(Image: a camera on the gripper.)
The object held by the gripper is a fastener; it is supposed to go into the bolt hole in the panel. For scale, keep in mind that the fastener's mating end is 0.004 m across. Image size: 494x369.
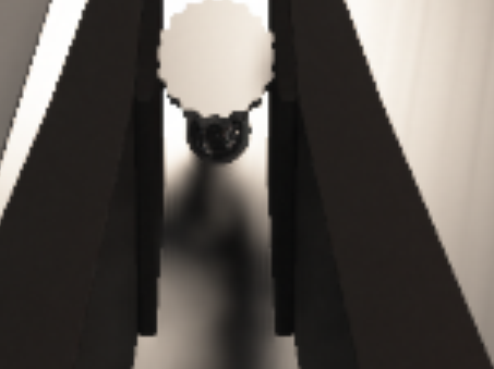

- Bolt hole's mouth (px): (217, 129)
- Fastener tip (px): (216, 135)
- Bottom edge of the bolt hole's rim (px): (217, 158)
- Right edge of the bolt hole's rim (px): (244, 129)
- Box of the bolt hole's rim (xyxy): [190, 100, 244, 158]
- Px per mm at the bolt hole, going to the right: 9.9
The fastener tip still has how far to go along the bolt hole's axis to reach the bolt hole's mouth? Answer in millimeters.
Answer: Hard to tell when looking along the axis: about 0 to 13 mm. A look from the side would settle it.
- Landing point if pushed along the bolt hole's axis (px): (213, 140)
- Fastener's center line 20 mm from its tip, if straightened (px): (243, 87)
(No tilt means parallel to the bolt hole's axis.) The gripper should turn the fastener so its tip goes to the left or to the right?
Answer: So the tip goes to the left.
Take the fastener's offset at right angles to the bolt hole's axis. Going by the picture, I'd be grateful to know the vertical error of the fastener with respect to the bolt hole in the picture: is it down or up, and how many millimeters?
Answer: Down, 1.1 mm
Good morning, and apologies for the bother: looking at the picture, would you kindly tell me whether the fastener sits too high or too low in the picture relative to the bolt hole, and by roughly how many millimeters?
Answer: Too low, by 1.1 mm
